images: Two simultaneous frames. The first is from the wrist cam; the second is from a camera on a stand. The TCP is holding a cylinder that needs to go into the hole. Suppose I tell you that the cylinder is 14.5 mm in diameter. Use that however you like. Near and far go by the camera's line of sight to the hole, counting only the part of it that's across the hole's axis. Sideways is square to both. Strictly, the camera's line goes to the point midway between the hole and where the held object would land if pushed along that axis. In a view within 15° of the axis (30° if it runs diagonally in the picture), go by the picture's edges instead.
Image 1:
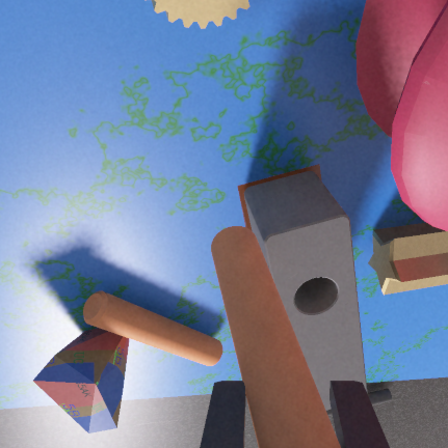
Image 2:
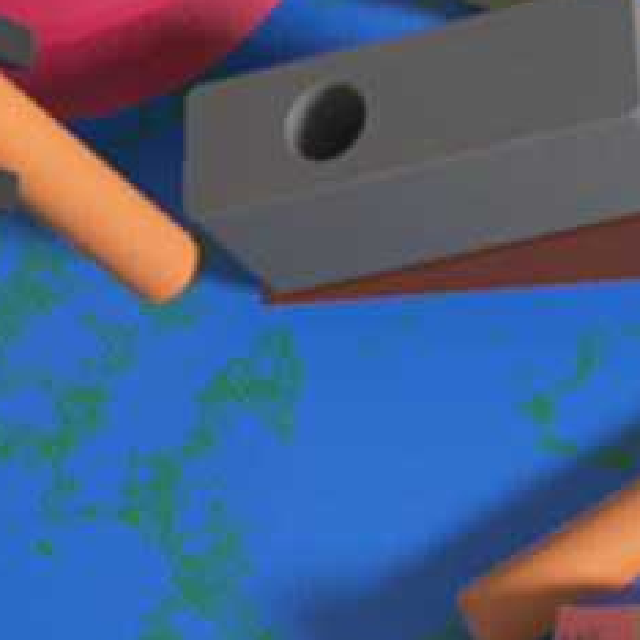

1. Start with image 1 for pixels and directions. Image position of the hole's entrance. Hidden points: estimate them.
(316, 296)
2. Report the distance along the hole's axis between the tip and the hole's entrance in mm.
2 mm
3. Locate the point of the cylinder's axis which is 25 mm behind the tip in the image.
(249, 292)
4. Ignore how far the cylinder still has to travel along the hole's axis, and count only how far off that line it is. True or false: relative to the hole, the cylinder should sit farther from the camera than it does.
True
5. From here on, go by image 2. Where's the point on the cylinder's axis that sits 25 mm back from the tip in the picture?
(97, 212)
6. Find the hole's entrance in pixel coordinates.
(326, 121)
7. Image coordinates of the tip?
(164, 267)
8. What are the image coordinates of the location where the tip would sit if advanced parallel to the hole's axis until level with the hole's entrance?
(170, 273)
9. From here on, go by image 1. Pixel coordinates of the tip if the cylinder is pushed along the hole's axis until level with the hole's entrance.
(232, 239)
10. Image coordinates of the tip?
(233, 243)
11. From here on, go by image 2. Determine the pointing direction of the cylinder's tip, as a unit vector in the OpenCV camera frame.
[0.39, 0.51, 0.77]
